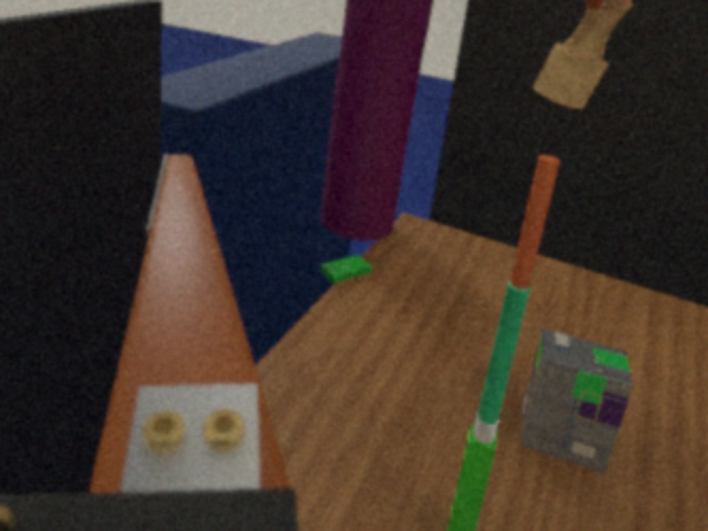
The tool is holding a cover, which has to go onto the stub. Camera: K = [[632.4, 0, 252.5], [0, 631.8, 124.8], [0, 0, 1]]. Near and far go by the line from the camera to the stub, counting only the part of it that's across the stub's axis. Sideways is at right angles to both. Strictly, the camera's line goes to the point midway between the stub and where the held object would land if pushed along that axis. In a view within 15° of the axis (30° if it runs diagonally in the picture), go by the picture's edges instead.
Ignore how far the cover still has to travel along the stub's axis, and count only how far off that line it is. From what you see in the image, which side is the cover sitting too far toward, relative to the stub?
The left
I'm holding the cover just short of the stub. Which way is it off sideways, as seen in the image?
Left.
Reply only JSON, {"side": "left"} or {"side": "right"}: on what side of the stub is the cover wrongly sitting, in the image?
{"side": "left"}
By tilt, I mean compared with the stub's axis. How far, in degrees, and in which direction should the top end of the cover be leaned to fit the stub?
14° to the left
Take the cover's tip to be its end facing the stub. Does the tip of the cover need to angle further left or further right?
Further right
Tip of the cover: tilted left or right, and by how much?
Left by 14°
